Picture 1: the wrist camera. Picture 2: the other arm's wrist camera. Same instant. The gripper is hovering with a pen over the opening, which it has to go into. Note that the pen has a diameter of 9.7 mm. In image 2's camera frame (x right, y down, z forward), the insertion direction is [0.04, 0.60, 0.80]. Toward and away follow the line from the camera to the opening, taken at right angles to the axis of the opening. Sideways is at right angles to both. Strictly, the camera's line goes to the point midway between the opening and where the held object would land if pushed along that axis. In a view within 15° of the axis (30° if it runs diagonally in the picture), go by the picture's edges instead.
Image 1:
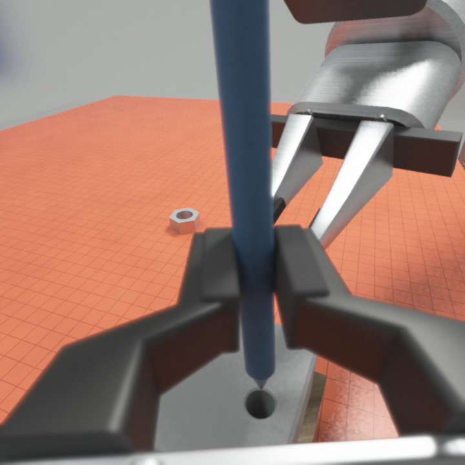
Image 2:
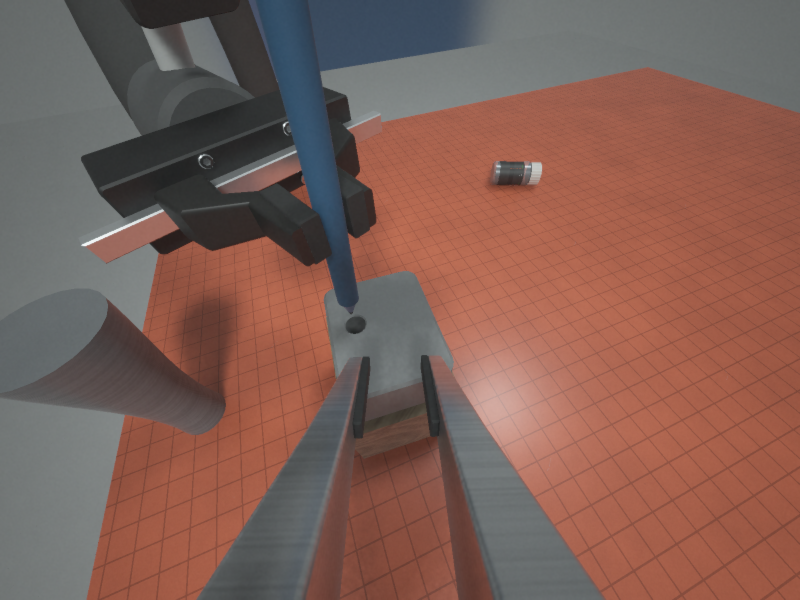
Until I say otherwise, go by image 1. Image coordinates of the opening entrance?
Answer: [260, 403]
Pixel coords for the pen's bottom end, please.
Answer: [261, 387]
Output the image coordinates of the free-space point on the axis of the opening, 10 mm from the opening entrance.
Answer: [260, 386]
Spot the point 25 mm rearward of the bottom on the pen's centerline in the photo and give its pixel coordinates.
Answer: [258, 338]
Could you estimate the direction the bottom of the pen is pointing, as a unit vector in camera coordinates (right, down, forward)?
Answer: [0.08, 0.84, 0.53]
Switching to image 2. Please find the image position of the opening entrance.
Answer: [355, 324]
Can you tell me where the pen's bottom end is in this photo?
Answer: [351, 313]
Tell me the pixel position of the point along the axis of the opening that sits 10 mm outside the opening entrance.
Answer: [351, 313]
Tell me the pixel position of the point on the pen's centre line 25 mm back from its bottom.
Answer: [343, 278]
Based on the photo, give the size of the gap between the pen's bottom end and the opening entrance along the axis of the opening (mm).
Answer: 9.6
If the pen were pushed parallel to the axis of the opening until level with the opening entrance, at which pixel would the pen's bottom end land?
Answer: [354, 324]
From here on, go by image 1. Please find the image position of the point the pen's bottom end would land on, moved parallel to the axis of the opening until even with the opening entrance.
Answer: [260, 403]
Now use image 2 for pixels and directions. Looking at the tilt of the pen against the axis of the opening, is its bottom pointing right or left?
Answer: Left
